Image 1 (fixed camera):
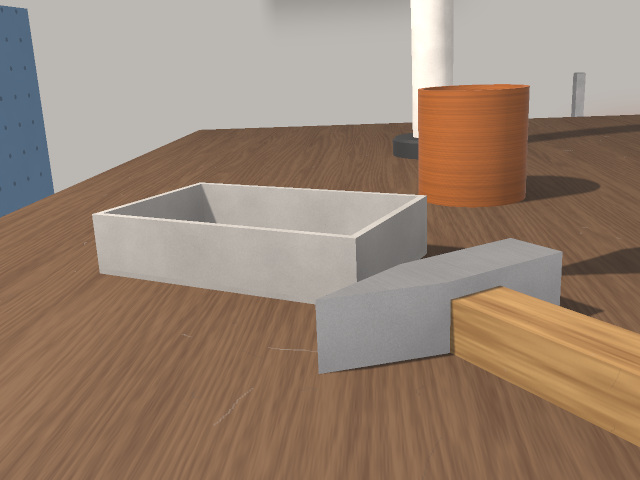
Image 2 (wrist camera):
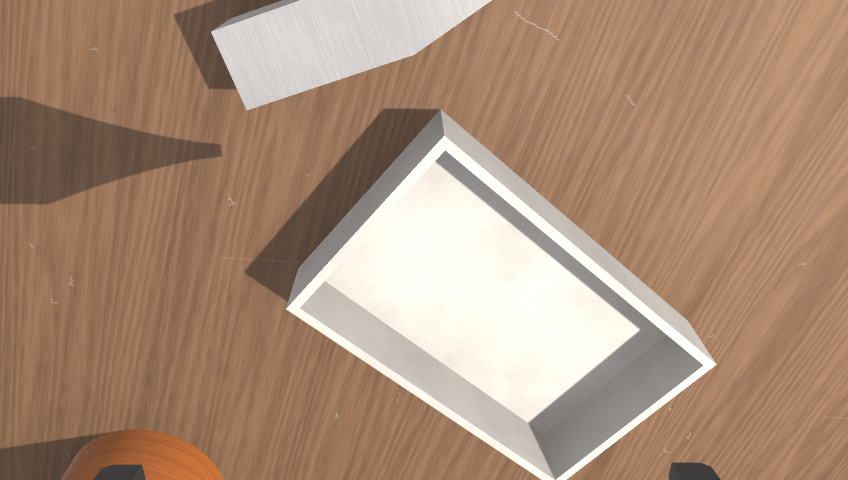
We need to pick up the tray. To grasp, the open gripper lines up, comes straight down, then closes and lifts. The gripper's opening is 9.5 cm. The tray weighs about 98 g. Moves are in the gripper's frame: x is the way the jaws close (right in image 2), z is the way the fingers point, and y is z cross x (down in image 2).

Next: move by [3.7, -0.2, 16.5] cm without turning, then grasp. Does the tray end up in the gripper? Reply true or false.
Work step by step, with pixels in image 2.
Open fingertips: [384, 150] and [620, 152]
Their height above the table: 1.2 cm
Way in: clear.
The fingers overlap it by 2.2 cm from their tips.
They meet a corner or a slope.
That's too steep for friction to hold.
Answer: false

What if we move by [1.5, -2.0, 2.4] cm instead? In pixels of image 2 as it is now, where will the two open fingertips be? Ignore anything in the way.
[246, 303] and [720, 304]

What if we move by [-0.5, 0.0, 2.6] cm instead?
[163, 378] and [605, 378]

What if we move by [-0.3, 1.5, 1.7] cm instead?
[170, 461] and [616, 459]

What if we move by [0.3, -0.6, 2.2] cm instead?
[191, 370] and [653, 370]
